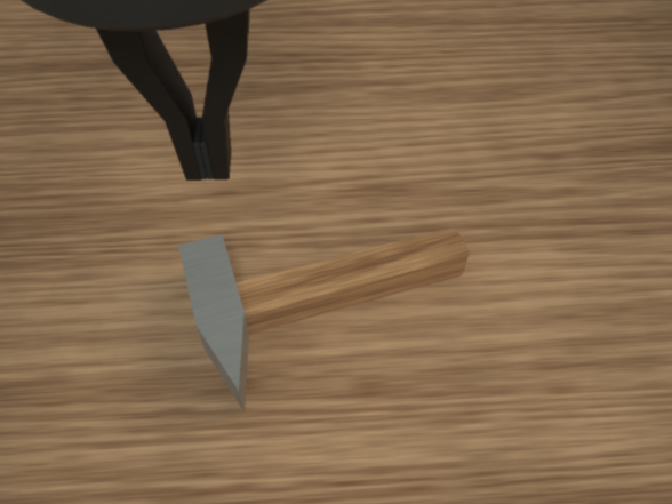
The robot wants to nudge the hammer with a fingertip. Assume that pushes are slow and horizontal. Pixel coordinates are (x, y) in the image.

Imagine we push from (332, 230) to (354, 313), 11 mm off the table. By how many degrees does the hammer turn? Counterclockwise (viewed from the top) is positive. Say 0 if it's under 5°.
-30

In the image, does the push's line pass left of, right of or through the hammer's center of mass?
Right of it

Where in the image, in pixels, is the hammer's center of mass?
(229, 304)
